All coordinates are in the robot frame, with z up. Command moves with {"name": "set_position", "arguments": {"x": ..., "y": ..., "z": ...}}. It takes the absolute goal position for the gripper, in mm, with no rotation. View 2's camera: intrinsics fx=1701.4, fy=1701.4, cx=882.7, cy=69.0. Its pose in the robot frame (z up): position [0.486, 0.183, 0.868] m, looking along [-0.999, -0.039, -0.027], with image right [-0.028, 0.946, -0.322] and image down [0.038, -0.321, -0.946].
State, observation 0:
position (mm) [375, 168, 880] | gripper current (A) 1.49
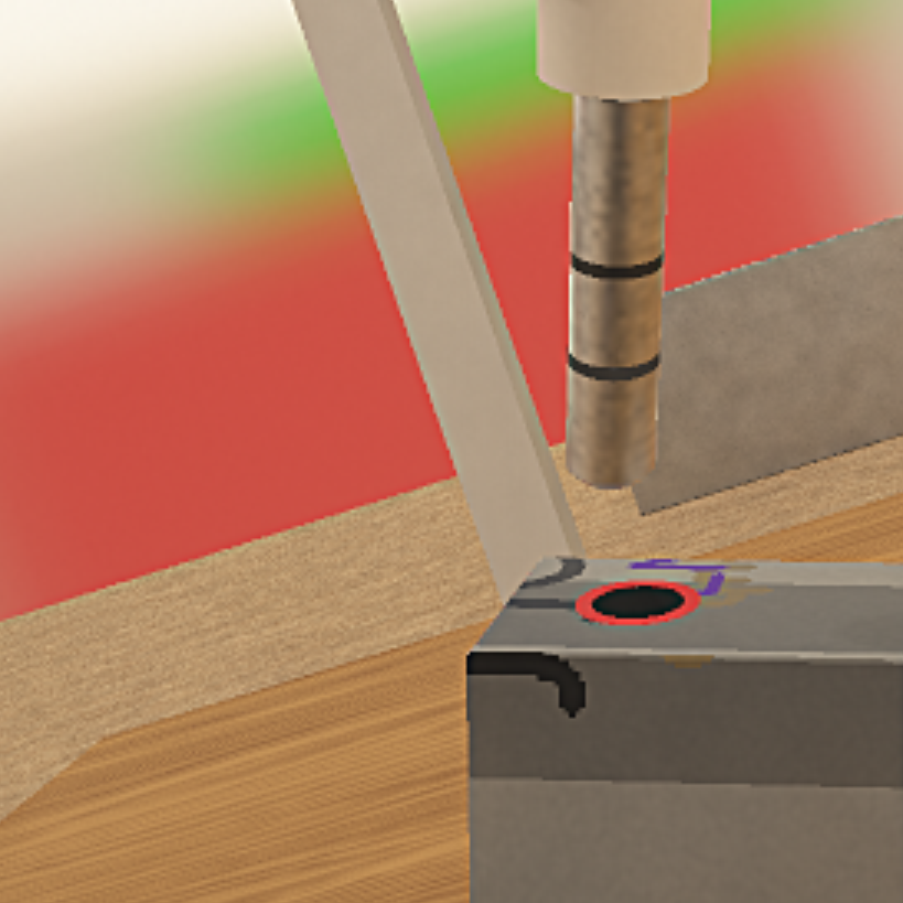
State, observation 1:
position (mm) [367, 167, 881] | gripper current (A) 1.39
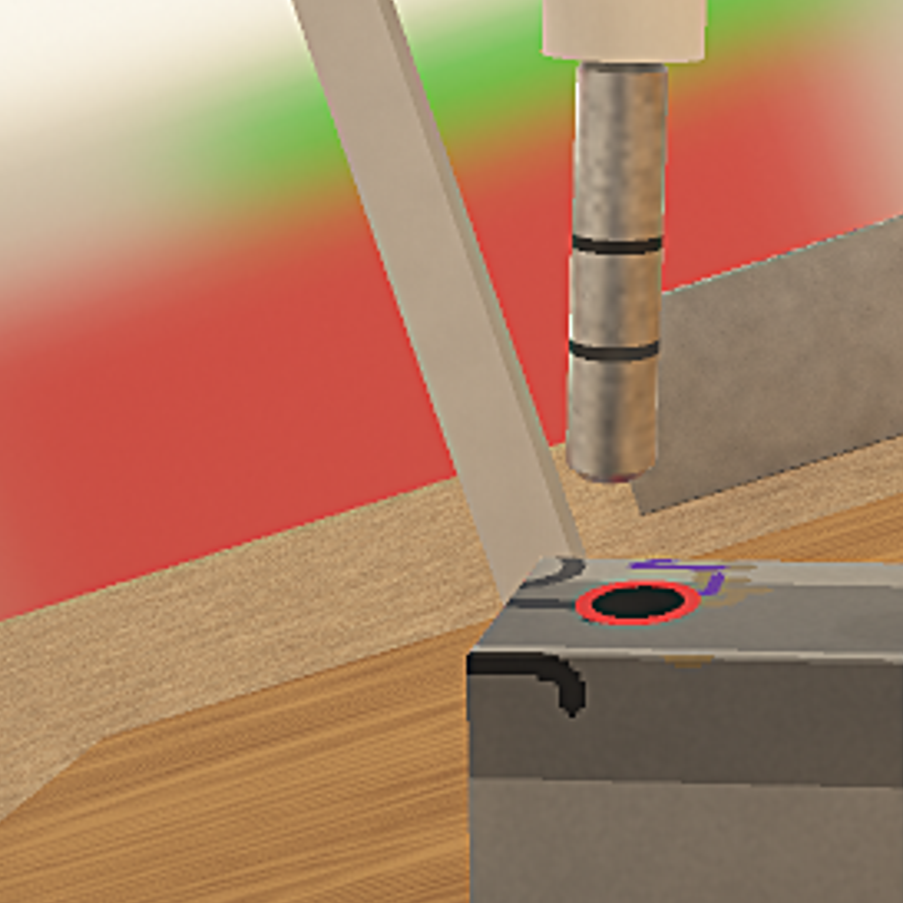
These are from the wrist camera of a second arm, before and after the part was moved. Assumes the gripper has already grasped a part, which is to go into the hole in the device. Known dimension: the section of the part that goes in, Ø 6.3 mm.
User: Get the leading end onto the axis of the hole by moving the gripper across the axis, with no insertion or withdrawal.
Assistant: {"name": "set_position", "arguments": {"x": 364, "y": 168, "z": 881}}
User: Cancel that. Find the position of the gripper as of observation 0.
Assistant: [375, 168, 880]
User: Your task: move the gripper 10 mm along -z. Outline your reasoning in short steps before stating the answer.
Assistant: Now at [367, 167, 881]
Move by [0, 0, -10]
x: 367 + 0 = 367
y: 167 + 0 = 167
z: 881 - 10 = 871
So: {"name": "set_position", "arguments": {"x": 367, "y": 167, "z": 871}}
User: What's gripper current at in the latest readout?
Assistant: 1.39 A
